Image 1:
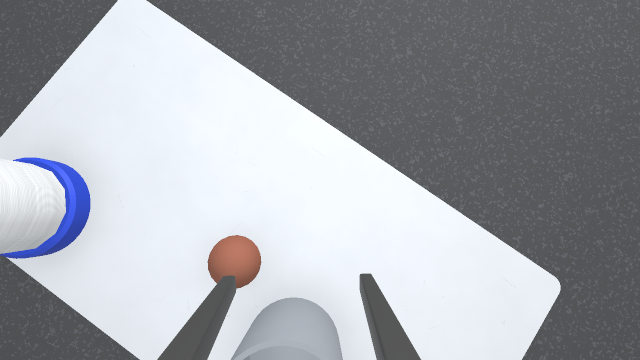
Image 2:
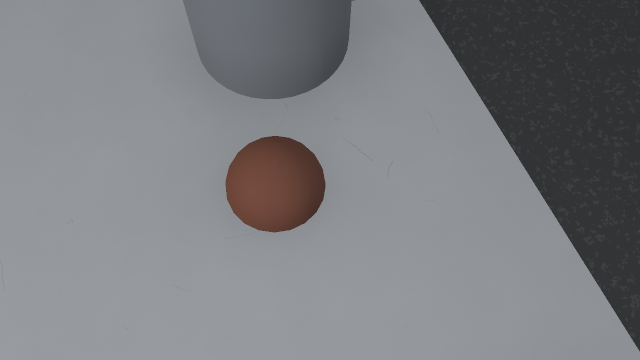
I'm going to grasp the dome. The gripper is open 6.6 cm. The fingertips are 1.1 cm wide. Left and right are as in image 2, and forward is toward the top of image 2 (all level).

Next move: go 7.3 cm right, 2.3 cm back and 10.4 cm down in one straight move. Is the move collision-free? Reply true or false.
false
